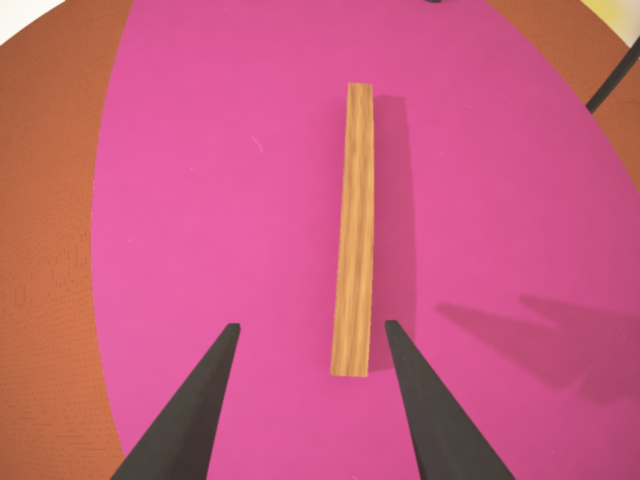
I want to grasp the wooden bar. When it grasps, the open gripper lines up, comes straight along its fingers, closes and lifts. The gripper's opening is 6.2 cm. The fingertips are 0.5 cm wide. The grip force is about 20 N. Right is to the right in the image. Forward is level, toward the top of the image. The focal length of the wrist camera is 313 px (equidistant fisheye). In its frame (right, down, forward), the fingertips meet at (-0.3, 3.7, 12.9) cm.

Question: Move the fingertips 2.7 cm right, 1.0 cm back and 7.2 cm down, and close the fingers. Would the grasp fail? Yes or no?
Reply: No

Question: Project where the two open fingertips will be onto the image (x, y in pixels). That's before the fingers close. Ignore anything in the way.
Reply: (309, 351) and (403, 347)

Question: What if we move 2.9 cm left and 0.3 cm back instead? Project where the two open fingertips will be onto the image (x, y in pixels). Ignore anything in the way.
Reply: (180, 328) and (317, 331)

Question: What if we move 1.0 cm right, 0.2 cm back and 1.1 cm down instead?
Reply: (267, 333) and (400, 328)

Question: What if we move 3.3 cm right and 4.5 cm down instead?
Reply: (318, 334) and (424, 328)

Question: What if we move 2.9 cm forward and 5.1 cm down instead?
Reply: (263, 286) and (365, 284)

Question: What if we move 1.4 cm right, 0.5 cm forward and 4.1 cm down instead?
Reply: (283, 324) and (393, 320)

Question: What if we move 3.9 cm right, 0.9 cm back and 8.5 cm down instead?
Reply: (327, 350) and (415, 345)

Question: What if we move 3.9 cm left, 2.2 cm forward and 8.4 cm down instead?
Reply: (218, 303) and (303, 304)

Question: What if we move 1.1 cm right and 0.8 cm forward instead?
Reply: (266, 308) and (408, 303)
